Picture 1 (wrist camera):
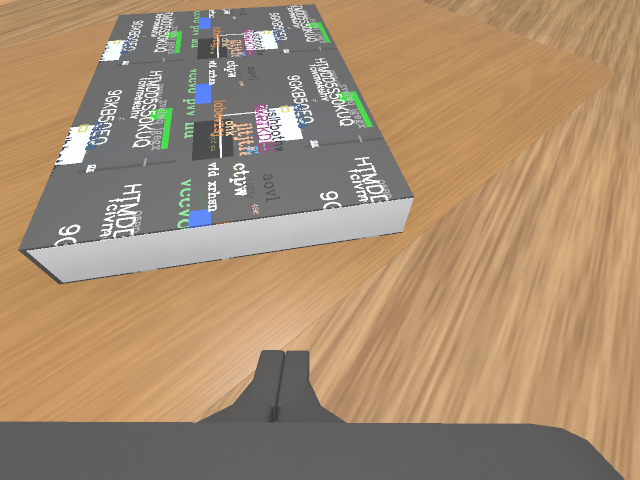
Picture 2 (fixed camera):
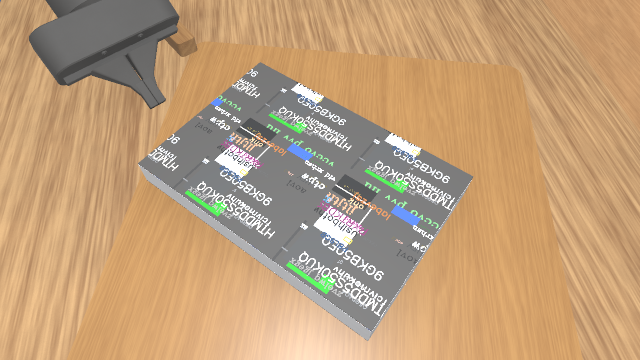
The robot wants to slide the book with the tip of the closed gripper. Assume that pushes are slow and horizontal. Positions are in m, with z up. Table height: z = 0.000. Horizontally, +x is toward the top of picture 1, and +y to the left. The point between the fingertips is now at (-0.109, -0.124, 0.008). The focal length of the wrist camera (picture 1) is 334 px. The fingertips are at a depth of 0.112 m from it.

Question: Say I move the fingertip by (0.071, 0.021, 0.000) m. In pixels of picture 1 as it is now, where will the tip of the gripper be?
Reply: (249, 204)

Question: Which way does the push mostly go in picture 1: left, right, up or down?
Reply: up

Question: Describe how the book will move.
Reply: It slides along with almost no turn.

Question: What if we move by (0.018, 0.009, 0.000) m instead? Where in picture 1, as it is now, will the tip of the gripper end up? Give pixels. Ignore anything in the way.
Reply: (264, 308)

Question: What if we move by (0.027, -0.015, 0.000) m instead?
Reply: (329, 287)

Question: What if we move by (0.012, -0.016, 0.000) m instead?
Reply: (331, 325)
